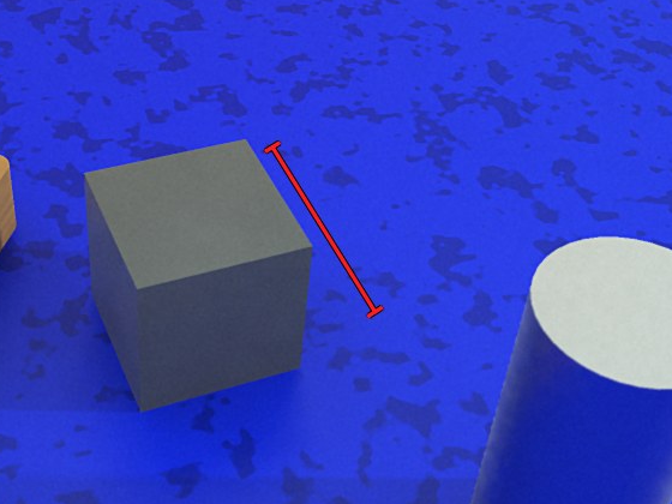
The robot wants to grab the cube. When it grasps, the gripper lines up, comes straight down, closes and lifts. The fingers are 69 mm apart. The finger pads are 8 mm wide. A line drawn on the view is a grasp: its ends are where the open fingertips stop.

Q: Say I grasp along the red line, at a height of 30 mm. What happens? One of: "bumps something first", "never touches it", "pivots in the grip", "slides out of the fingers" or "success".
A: never touches it
